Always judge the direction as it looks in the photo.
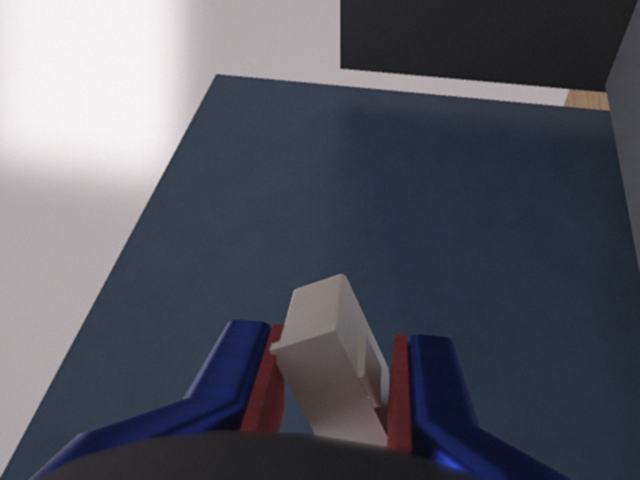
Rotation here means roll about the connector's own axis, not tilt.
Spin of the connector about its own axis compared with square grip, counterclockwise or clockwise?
counterclockwise
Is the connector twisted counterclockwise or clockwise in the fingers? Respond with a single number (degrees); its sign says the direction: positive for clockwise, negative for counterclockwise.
-25.4
